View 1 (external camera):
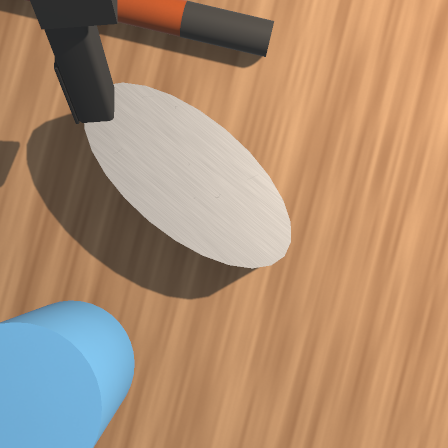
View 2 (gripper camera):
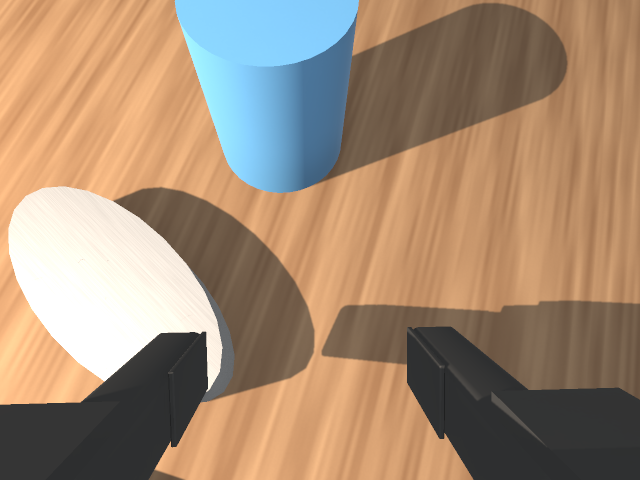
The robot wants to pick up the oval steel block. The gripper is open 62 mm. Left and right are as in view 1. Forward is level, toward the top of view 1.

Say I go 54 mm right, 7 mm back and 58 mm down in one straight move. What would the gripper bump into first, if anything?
The oval steel block
